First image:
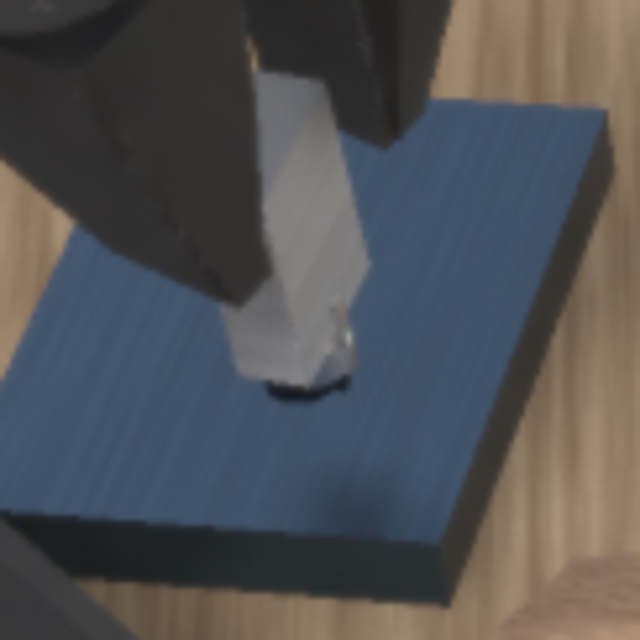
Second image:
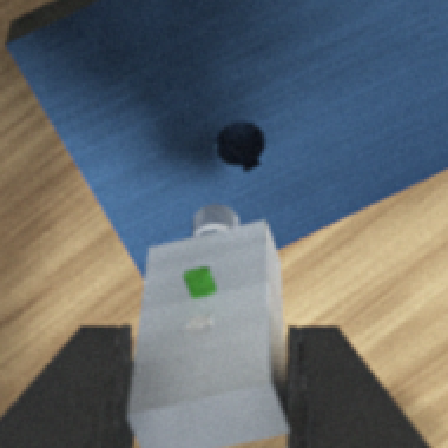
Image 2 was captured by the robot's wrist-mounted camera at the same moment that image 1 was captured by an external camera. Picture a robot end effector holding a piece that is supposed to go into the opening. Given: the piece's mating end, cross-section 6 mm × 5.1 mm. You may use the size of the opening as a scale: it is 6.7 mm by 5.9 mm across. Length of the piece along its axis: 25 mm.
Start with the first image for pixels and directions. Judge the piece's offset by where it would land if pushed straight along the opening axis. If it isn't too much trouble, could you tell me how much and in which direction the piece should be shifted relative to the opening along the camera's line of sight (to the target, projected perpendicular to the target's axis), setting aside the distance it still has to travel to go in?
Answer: 6 mm away from the camera
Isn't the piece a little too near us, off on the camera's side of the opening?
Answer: Yes
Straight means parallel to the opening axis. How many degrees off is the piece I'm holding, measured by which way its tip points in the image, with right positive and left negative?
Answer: 3°
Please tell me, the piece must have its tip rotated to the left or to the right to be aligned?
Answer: To the left.
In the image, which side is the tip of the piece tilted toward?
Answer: Right
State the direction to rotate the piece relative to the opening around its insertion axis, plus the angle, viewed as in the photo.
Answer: counterclockwise, 7°
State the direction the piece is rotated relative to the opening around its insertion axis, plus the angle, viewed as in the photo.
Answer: clockwise, 7°
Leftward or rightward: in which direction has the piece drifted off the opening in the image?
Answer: Rightward
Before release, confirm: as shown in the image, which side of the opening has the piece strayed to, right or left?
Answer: Right
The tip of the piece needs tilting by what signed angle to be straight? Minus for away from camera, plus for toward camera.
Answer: +8°
